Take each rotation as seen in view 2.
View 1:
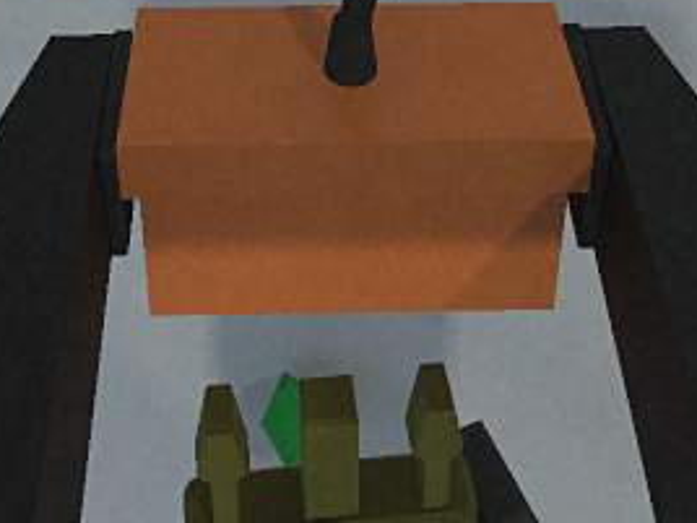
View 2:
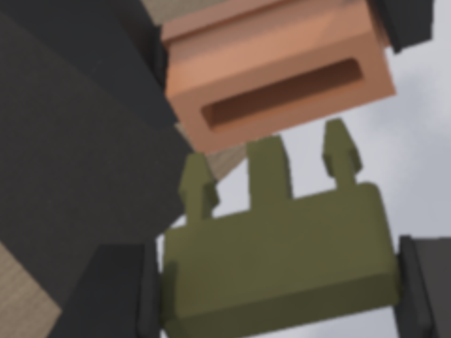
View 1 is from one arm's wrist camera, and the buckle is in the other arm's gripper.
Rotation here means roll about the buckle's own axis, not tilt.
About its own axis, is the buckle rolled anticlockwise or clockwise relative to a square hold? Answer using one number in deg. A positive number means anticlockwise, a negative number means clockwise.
16
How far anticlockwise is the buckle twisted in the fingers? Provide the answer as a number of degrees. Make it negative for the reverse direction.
16
